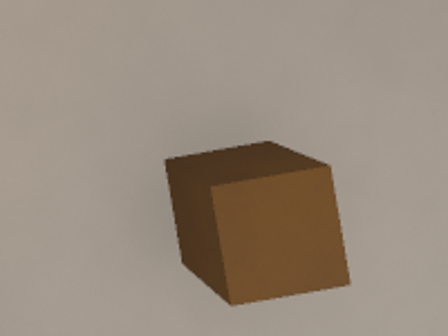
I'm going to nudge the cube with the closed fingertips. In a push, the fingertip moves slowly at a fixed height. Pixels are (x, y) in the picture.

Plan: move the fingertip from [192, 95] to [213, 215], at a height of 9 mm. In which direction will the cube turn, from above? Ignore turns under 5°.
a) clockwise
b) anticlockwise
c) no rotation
b
